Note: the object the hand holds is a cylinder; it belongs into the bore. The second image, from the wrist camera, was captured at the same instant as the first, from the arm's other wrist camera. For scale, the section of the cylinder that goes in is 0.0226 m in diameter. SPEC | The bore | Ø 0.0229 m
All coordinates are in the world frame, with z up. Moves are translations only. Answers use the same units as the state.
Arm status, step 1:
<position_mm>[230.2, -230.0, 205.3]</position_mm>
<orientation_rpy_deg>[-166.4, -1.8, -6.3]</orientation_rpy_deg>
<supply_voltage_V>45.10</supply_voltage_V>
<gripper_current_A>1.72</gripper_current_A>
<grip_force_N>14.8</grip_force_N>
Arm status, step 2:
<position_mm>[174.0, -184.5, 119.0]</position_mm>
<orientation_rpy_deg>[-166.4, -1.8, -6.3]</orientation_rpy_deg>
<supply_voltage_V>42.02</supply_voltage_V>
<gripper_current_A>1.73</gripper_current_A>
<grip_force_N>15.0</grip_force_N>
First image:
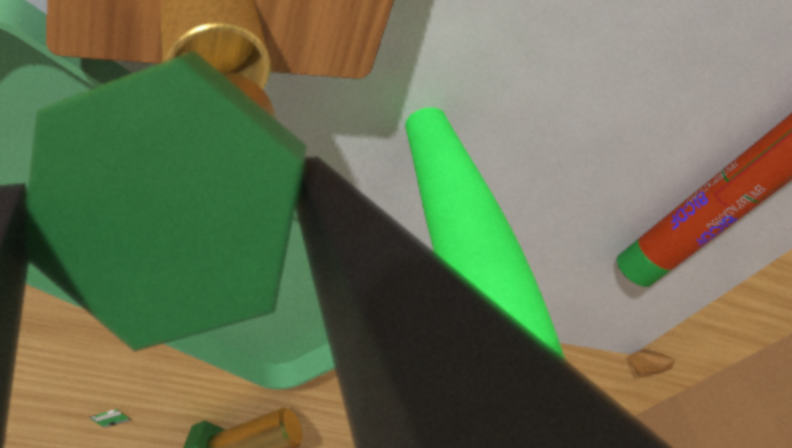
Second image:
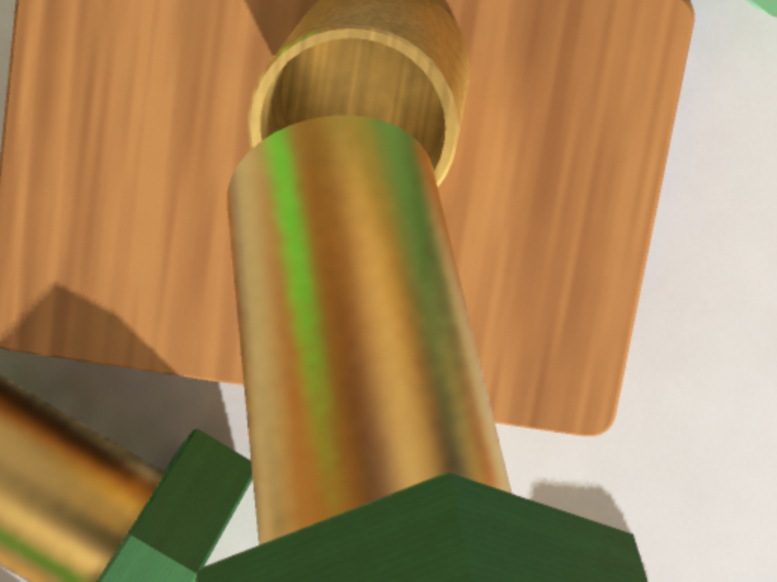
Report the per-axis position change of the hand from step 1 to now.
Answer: [-56.2, 45.5, -86.3]
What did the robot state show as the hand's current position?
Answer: [174.0, -184.5, 119.0]
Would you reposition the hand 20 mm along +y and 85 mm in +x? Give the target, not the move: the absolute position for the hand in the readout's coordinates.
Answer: [259.0, -164.5, 119.0]
